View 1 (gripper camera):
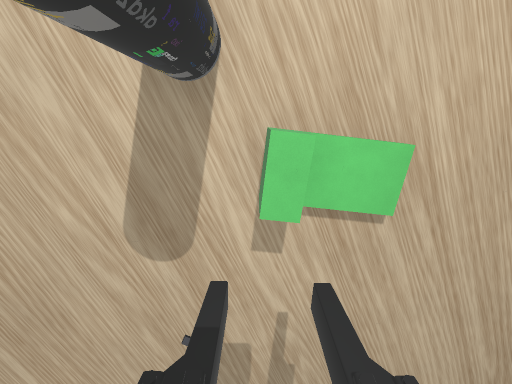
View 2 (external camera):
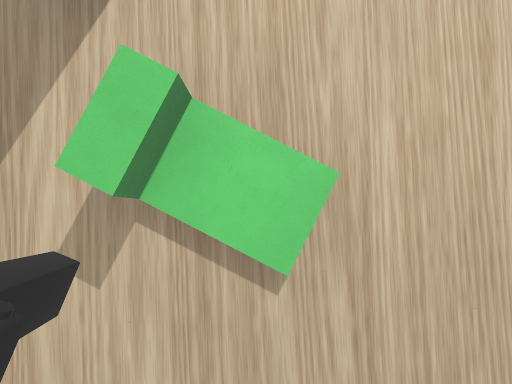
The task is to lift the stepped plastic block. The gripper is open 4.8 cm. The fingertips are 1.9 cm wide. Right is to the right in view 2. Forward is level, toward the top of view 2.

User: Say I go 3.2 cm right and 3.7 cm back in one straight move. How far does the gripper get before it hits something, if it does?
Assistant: All the way
